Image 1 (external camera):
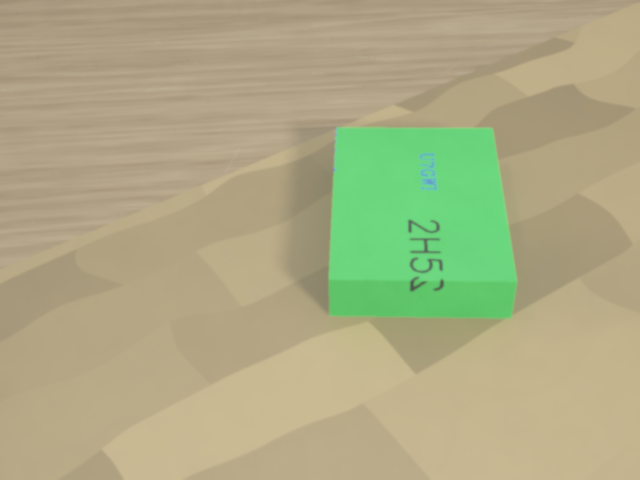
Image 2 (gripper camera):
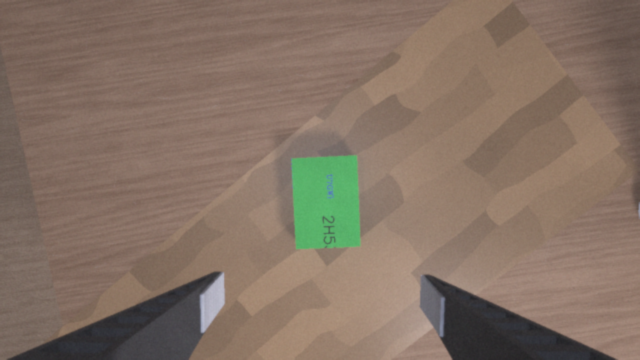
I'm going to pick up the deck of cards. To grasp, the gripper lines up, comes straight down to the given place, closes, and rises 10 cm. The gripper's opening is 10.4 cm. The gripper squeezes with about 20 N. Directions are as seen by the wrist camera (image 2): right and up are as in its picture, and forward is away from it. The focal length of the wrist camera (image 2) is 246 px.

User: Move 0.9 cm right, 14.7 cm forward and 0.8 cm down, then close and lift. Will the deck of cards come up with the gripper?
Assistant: Yes

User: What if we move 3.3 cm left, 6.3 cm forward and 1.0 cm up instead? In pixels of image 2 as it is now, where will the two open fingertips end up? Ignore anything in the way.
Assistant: (213, 240) and (345, 241)

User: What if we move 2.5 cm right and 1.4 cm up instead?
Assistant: (270, 262) and (466, 265)

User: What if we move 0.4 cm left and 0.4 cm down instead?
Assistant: (216, 295) and (412, 298)

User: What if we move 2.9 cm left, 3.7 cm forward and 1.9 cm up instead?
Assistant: (203, 236) and (355, 238)
